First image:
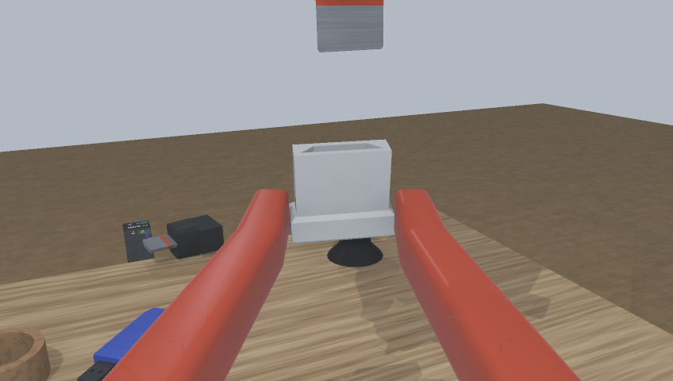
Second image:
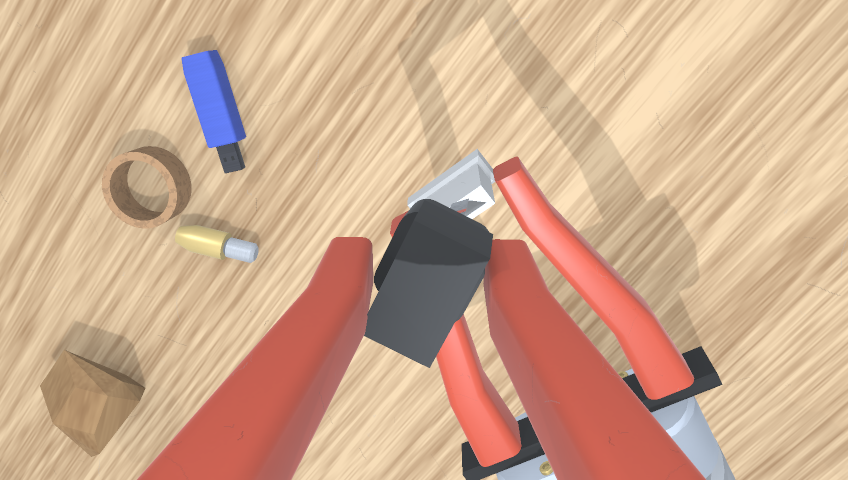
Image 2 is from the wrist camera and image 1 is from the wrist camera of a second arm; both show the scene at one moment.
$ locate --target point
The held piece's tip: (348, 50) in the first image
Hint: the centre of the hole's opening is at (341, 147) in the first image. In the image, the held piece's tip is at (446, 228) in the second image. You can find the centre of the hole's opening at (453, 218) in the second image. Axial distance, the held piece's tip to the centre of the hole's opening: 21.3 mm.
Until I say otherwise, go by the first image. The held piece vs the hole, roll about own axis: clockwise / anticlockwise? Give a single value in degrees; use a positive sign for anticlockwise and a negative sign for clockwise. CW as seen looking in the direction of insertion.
27
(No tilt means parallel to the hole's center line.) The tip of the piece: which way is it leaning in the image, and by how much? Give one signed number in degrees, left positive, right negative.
-2°
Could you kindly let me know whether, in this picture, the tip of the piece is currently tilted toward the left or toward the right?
The tip is tilted toward the right.
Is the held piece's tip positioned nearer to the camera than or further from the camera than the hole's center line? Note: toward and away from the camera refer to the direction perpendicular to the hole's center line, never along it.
further
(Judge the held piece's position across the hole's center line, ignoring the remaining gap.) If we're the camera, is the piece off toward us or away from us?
away from us
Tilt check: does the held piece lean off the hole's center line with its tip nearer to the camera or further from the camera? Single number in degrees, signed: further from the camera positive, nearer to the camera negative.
-11
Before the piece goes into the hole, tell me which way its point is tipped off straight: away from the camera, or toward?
Toward
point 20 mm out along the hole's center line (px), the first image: (341, 65)
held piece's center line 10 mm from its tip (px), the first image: (347, 5)
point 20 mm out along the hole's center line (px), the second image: (455, 253)
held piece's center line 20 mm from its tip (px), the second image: (436, 256)
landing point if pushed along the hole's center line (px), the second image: (444, 193)
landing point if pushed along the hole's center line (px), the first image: (347, 135)
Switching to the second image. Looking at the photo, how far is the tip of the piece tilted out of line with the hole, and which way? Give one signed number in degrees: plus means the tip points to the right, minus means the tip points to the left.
6°
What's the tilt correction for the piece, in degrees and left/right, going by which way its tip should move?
6° left
